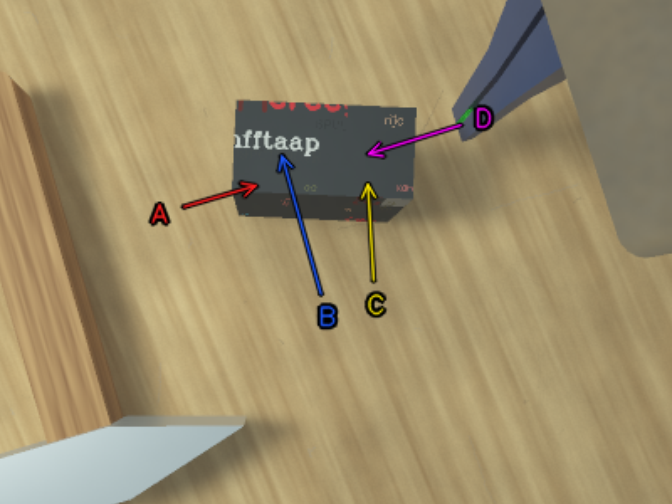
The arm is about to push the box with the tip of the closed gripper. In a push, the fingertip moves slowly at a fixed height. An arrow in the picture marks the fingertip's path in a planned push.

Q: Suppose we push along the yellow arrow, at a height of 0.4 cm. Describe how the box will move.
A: It slides, and turns counterclockwise by about 30° (seen from above).
